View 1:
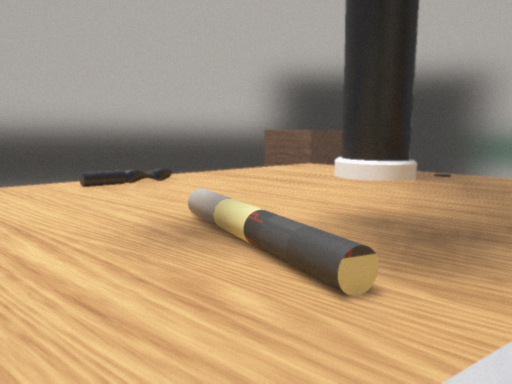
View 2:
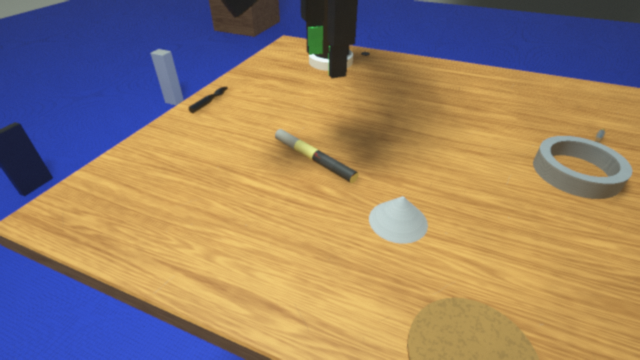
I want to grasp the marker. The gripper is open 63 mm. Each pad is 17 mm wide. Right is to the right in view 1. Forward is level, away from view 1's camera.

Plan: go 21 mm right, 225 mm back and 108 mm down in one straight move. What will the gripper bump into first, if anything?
Nothing
